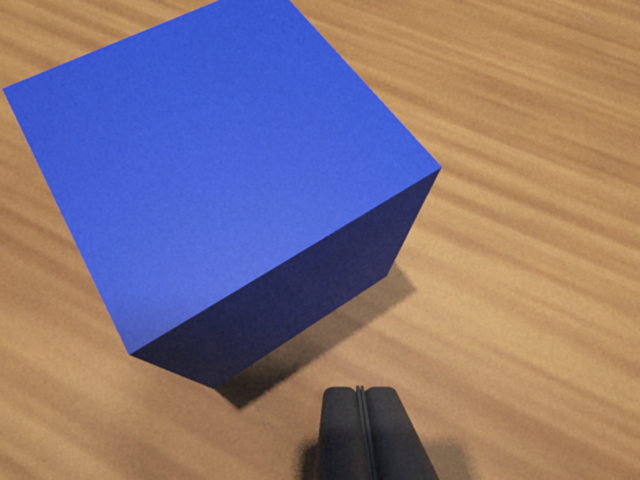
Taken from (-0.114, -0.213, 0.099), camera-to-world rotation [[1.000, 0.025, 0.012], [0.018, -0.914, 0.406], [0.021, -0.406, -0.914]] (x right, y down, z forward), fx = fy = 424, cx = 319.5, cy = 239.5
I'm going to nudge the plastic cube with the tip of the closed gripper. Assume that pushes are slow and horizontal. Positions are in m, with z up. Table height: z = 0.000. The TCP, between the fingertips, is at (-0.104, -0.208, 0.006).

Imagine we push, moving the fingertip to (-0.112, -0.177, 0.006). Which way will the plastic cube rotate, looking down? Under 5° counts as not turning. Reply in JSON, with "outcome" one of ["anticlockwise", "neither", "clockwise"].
{"outcome": "anticlockwise"}

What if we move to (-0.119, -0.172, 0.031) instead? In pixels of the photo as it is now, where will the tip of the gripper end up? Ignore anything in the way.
(288, 186)
